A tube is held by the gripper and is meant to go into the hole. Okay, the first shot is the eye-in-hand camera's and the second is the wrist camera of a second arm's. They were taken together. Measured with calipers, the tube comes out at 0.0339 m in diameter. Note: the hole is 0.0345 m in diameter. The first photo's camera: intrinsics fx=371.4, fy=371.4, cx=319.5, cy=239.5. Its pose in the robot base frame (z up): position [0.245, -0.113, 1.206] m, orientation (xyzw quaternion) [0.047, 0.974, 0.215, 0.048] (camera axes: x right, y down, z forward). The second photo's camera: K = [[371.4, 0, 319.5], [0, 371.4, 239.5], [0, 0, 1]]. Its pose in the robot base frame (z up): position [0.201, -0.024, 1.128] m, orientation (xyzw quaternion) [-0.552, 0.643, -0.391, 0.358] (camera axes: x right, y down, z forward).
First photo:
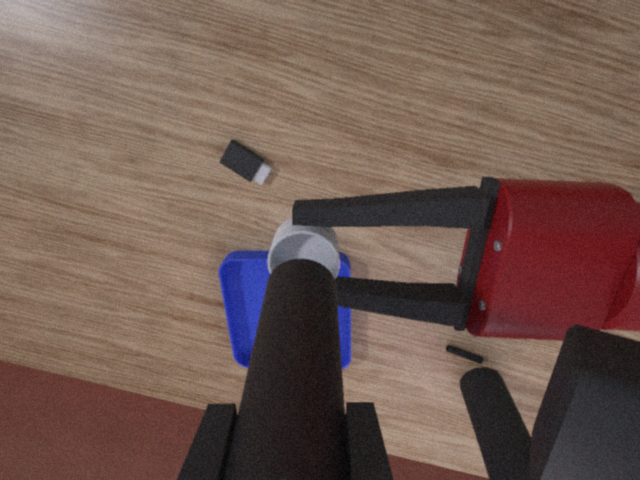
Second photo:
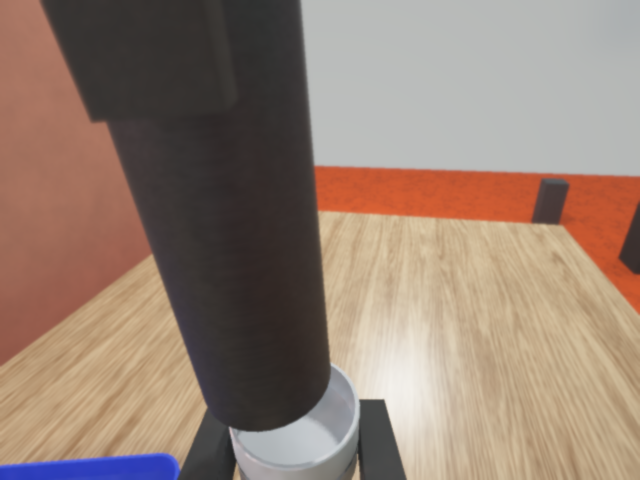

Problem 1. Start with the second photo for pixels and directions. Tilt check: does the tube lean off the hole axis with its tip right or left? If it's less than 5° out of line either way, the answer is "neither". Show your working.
Tip at (267, 371)
50 mm back along its center line: (232, 200)
If it were straight, that would be at (245, 197)
The difference has a component of 13.5 px left
At about 5.09 px/mm, that's 13.5 / 5.09 = 2.7 mm
Its rear end leans asin(2.7 / 50) = 3° that way, so its tip points right
Final answer: neither
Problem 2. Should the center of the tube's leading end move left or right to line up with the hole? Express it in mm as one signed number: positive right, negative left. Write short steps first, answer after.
Tip at (267, 371), hole at (294, 402)
Gap along the axis ≈ 12.5 mm
Pushed straight in, it lands at (271, 402)
Its miss has a component of 22.5 px left
Scale that way ≈ 3.58 px/mm
Offset = 22.5 / 3.58 = 6.3 mm
Final answer: 6.3
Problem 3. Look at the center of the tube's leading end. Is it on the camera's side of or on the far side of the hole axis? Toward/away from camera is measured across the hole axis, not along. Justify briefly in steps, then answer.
The second photo: tip at (267, 371), hole at (294, 402)
The first photo: tip at (301, 288), hole at (303, 264)
Let g be the gap along the axis, d the offset away from the second photo's camera, and s the offset to the right in the second photo
s ≈ -6.3 mm
In the second photo it looks 8.4 mm out along the axis: 0.61 g + 0.79 d + 0.04 s = 8.4
In the first photo it looks 0.6 mm across the axis (right is positive): -0.96 d - 0.28 s = 0.6
Solving: g = 12.6 mm, d = 1.2 mm
Final answer: far side
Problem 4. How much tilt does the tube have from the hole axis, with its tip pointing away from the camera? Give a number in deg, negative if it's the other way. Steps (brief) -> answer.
Tip at (267, 371)
50 mm back along its center line: (232, 200)
If it were straight, that would be at (245, 197)
The difference has a component of 1.3 px towards the camera
At about 1.89 px/mm, that's 1.3 / 1.89 = 0.7 mm
Its rear end leans asin(0.7 / 50) = 1° that way, so its tip points away from the camera
Final answer: 1
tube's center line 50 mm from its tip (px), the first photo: (295, 367)
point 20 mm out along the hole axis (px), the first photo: (300, 285)
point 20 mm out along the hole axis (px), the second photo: (289, 351)
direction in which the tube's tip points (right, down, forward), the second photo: [0.07, 0.86, 0.50]
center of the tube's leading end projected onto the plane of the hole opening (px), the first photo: (303, 275)
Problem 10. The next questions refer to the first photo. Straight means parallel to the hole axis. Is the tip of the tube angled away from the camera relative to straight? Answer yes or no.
no
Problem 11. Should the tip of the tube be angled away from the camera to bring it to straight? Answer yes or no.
yes
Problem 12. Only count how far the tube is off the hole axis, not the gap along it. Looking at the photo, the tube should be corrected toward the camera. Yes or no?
Yes
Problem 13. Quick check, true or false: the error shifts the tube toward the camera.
False
